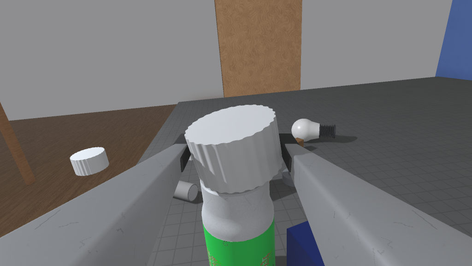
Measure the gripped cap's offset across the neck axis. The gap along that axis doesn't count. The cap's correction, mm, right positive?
-4.2 mm
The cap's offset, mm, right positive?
4.2 mm
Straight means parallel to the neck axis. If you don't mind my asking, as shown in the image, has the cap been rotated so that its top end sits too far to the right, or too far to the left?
Its top end sits 8° too far to the left.
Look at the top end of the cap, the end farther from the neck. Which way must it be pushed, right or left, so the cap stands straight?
Right
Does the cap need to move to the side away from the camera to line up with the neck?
Yes
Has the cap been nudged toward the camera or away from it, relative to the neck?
Toward it
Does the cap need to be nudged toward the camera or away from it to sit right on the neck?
Away from it
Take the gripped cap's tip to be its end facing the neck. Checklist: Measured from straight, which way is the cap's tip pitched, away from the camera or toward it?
The tip is pitched 4° away from the camera.
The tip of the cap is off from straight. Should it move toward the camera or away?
toward
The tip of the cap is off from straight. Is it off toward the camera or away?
away
